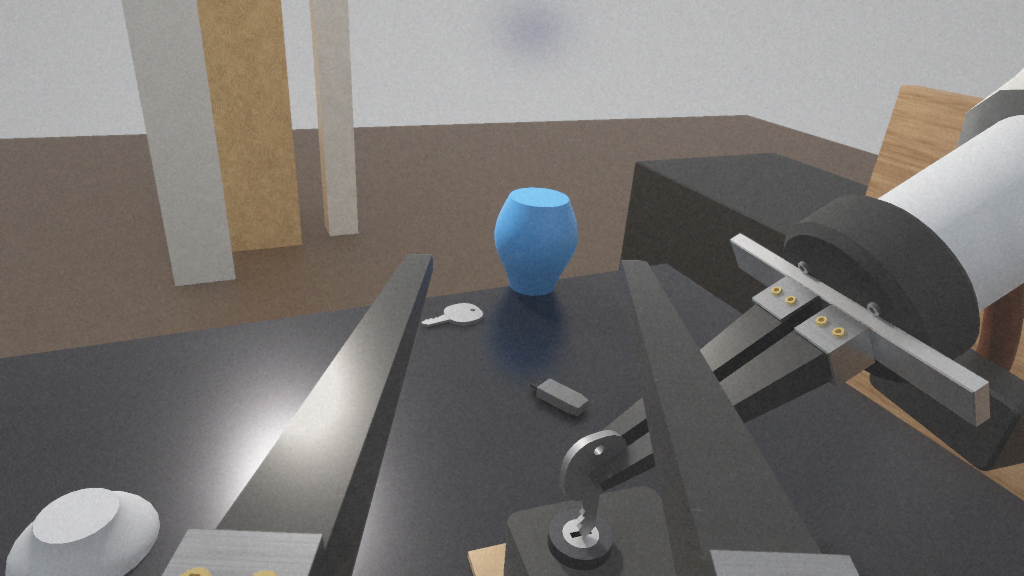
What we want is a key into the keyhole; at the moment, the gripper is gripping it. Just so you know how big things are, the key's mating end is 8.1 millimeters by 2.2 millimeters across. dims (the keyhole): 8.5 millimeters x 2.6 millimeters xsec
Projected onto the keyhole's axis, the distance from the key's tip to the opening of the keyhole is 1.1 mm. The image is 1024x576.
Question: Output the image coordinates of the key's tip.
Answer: (583, 534)
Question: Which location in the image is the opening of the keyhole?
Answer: (580, 533)
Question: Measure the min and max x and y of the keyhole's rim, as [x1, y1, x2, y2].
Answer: [569, 528, 592, 538]
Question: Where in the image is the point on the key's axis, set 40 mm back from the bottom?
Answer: (595, 450)
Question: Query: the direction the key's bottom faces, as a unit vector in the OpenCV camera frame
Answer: [-0.06, 0.91, 0.42]
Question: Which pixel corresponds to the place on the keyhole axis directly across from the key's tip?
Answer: (581, 531)
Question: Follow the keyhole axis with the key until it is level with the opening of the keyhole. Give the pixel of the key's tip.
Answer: (583, 536)
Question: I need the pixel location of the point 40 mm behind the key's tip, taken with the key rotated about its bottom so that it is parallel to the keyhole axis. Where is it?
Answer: (596, 452)
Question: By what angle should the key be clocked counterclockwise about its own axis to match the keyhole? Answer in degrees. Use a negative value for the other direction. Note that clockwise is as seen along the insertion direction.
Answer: -10.4
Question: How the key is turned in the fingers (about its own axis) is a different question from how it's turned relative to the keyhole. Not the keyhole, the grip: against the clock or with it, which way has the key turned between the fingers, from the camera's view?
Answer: against
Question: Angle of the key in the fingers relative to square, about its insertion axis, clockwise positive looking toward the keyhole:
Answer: -10.4°
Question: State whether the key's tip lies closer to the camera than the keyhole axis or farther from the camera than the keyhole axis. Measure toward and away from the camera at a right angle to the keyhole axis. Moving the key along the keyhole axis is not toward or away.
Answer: closer
